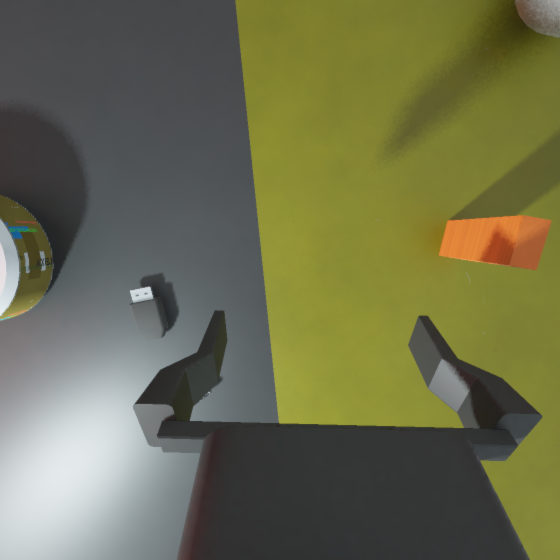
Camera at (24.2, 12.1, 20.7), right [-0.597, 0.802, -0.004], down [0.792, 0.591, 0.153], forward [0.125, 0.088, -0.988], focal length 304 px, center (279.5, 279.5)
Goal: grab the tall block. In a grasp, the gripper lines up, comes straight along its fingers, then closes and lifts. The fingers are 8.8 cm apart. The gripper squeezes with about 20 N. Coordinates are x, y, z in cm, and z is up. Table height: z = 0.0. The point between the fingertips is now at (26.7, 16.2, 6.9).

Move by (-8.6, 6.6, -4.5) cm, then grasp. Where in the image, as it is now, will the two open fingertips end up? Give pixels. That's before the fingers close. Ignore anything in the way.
(412, 257) and (558, 260)

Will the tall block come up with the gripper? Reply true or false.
true

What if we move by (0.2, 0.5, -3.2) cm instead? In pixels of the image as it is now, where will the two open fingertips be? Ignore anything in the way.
(240, 316) and (392, 320)

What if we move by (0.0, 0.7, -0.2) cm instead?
(238, 333) and (421, 337)

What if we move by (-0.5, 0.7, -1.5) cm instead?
(248, 317) and (417, 322)
